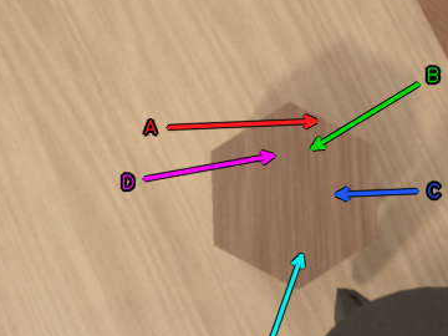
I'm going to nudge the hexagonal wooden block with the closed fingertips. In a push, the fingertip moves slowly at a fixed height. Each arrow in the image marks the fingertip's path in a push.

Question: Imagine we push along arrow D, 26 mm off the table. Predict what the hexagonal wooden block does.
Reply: It slides, and turns clockwise by about 25° (seen from above).

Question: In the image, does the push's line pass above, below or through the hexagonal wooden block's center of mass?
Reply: Above it

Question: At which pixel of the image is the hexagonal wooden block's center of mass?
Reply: (291, 194)

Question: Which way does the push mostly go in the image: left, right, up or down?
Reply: right
